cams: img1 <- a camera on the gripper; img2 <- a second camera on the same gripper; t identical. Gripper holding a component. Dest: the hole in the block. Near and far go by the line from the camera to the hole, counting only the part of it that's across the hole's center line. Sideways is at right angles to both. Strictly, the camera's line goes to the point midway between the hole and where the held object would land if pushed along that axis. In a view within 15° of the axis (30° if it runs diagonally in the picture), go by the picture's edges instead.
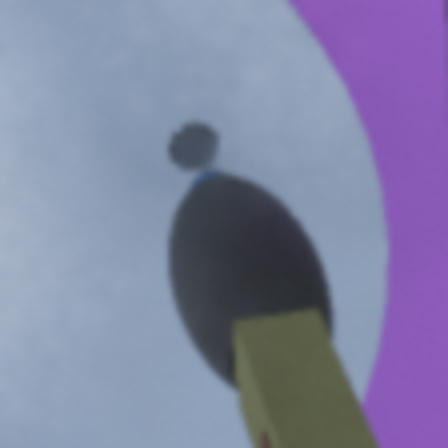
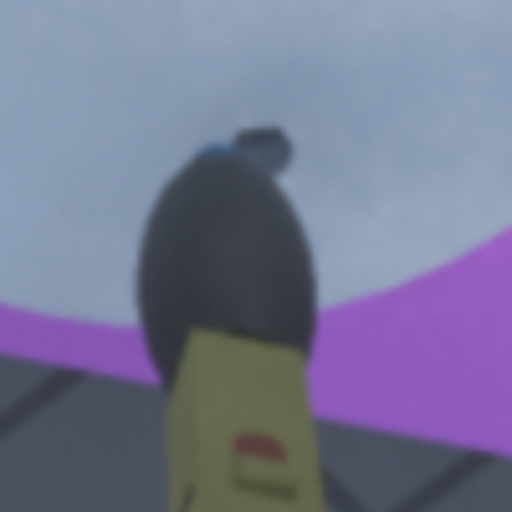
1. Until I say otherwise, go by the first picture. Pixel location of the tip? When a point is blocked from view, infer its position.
(211, 189)

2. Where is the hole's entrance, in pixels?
(194, 147)

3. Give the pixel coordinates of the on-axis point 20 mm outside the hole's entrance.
(245, 264)

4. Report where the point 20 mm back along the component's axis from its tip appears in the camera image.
(262, 318)

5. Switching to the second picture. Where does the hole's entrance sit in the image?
(261, 152)

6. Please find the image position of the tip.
(216, 167)

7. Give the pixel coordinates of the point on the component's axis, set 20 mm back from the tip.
(230, 331)

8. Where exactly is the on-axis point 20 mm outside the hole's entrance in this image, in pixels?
(284, 318)

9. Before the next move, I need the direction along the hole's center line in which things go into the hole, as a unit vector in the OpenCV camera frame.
[-0.07, -0.33, 0.94]

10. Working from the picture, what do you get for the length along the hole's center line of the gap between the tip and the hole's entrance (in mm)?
1.8

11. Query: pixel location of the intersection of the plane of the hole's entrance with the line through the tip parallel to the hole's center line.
(215, 153)

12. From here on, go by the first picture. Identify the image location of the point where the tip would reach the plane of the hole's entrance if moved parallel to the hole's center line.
(206, 180)

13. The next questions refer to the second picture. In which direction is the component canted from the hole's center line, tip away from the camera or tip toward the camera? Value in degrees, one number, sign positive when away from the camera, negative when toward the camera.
1

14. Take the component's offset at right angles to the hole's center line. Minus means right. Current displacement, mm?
3.0 mm
